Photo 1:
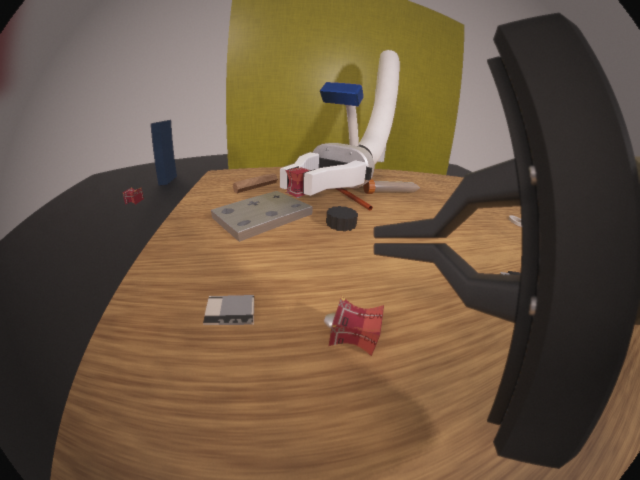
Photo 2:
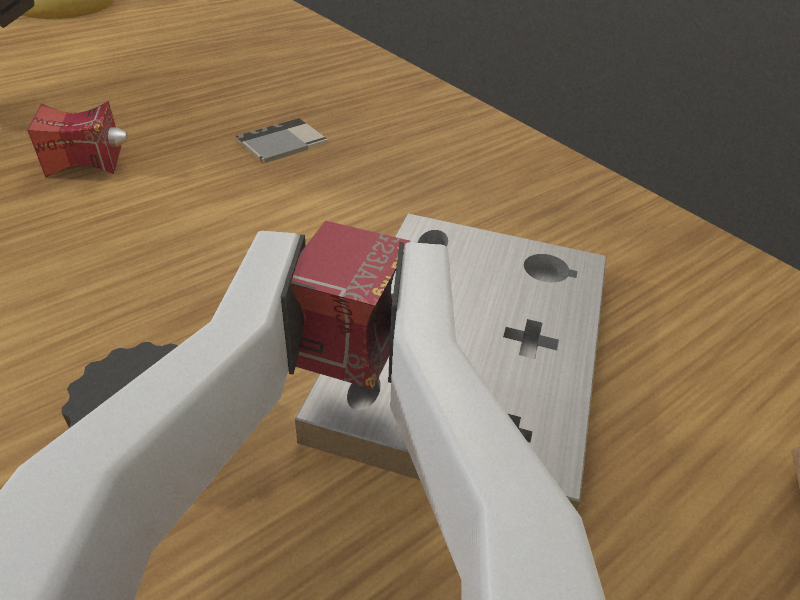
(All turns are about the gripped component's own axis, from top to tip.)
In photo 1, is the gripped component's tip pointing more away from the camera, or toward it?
away
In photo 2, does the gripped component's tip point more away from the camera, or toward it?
away
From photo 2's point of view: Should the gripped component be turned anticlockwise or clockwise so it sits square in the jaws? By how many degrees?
anticlockwise, 15°
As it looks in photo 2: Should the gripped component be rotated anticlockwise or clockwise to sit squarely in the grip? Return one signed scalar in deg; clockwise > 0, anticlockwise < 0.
-15
